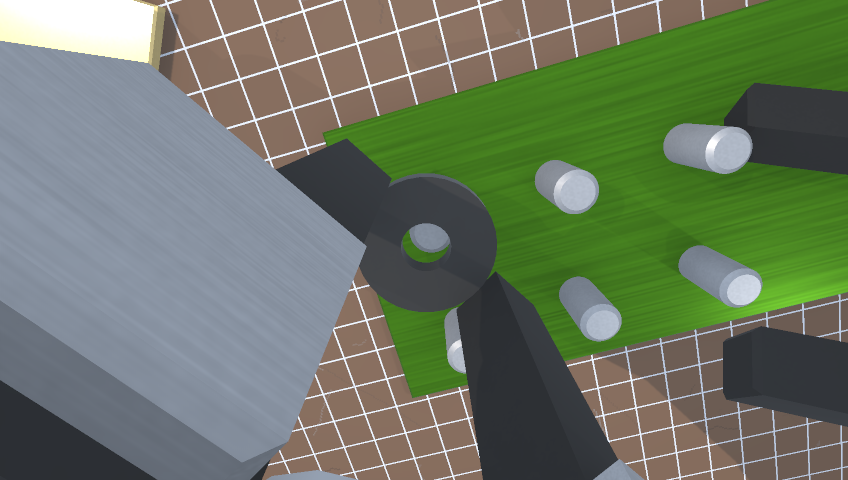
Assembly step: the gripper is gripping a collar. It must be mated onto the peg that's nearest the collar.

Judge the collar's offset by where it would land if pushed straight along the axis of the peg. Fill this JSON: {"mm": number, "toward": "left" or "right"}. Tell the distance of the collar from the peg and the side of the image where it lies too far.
{"mm": 1.5, "toward": "left"}
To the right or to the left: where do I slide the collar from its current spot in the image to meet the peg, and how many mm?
To the right, 1.5 mm
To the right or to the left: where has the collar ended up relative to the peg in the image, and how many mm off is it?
To the left, 1.5 mm
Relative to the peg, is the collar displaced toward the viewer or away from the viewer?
Away from the viewer
